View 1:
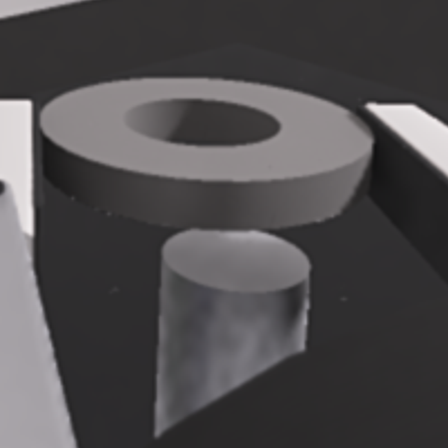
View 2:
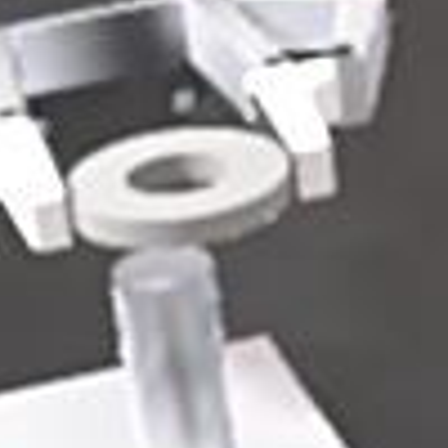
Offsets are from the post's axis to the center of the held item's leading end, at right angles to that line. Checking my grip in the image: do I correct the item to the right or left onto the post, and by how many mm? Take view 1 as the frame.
Right, 5 mm
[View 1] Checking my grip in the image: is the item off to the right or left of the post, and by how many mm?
Left, 5 mm
